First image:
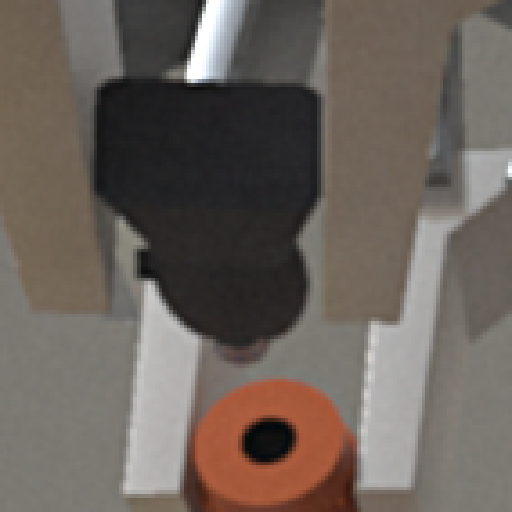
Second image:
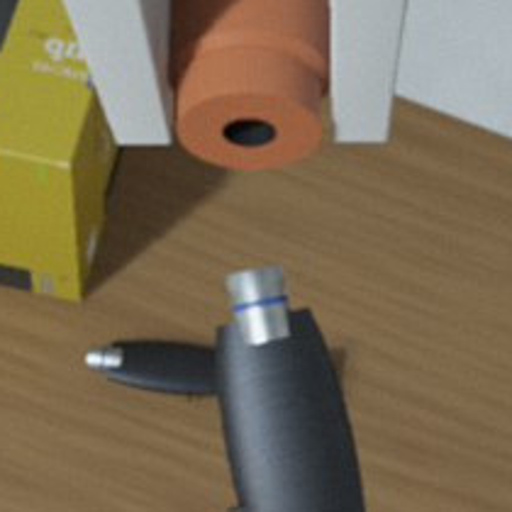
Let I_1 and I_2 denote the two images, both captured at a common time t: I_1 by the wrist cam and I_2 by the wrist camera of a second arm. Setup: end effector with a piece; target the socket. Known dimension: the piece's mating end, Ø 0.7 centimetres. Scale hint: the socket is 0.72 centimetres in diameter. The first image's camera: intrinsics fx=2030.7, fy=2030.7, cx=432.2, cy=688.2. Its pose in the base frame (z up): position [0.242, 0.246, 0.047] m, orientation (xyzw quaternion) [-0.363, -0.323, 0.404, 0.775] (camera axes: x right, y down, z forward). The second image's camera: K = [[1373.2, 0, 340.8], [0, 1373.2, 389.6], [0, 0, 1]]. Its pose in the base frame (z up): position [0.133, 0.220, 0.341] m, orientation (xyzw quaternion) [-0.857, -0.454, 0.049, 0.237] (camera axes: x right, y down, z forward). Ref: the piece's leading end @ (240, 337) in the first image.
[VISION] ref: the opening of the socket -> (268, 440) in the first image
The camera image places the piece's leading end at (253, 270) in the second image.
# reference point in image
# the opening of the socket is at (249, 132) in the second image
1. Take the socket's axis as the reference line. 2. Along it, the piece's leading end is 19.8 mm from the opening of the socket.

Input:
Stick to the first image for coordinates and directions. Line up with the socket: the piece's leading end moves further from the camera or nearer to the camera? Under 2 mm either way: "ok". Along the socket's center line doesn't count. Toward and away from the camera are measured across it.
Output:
ok
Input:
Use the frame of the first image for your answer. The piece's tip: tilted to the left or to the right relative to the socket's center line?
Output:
left
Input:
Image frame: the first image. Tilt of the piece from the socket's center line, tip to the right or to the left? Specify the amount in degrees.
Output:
2° left
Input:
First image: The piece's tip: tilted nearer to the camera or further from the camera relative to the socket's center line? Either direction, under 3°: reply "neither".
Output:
further
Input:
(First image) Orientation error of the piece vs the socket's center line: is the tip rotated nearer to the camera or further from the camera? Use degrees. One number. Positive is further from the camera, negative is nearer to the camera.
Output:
26
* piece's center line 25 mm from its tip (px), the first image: (230, 276)
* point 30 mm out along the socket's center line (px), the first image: (214, 283)
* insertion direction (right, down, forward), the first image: [0.12, 0.46, 0.88]
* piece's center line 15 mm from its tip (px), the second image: (278, 389)
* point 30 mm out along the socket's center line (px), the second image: (246, 348)
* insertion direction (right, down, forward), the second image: [-0.01, -0.93, 0.36]
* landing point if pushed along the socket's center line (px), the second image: (254, 131)
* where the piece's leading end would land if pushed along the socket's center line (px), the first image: (274, 437)
